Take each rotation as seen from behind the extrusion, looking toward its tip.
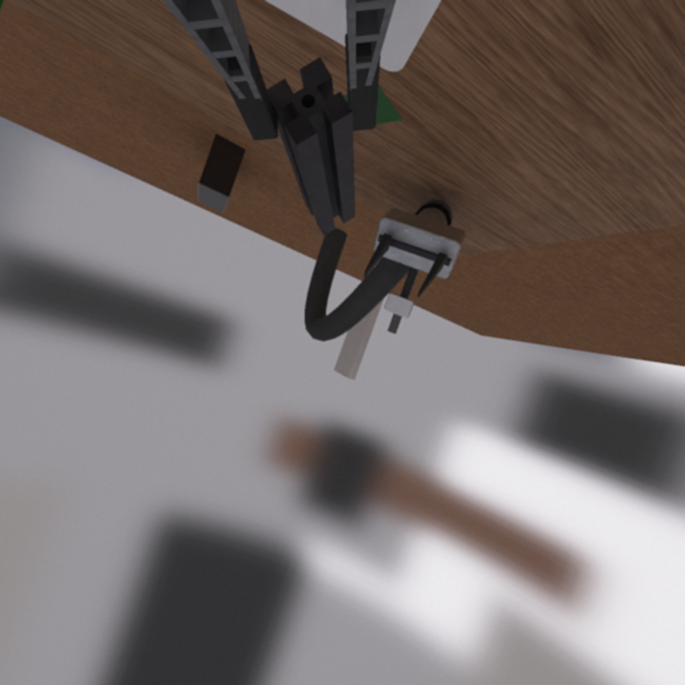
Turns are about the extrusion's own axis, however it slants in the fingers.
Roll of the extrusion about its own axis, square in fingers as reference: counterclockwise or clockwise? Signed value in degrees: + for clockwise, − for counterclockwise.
-26

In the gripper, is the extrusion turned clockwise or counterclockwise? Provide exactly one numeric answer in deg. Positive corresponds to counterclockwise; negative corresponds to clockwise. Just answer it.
+26
